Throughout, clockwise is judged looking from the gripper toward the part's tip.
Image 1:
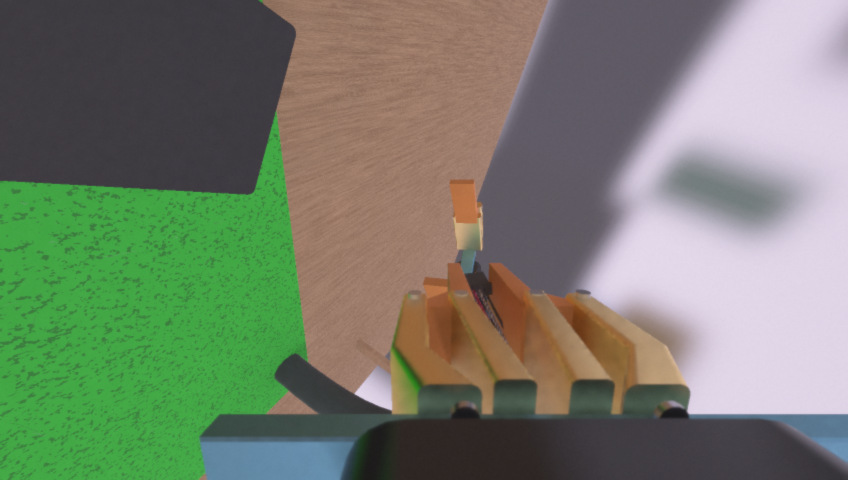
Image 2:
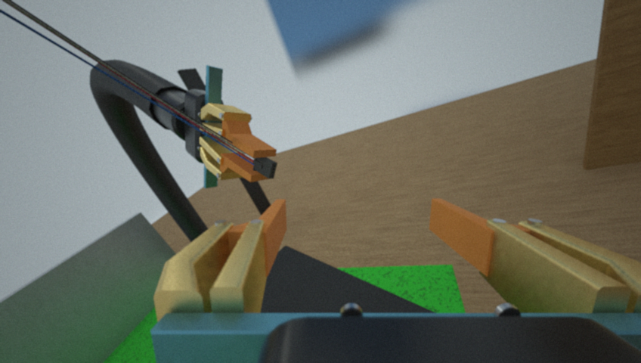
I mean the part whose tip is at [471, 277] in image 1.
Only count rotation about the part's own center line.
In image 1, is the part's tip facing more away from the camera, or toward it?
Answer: Away
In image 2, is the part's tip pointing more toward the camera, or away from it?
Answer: Toward
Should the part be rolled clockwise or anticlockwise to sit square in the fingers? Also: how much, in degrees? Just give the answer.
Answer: Clockwise, 8 degrees
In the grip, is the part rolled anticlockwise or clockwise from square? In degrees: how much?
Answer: Anticlockwise, 8 degrees
